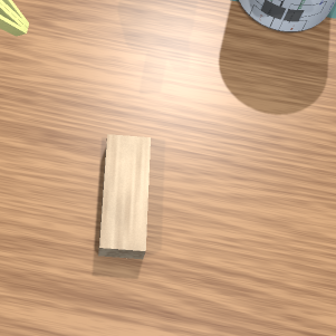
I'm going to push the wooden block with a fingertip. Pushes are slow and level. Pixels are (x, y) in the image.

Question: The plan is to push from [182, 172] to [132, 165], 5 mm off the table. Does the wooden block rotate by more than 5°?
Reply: Yes.
